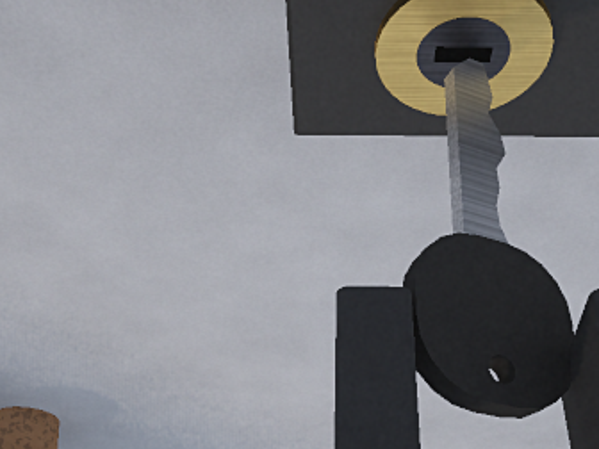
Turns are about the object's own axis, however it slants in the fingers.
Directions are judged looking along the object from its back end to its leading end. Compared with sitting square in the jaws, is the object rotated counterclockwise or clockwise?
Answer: clockwise
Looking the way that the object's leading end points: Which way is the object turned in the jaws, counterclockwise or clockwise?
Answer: clockwise
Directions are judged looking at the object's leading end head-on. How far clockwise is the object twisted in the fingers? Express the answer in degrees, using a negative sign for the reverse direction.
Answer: -24
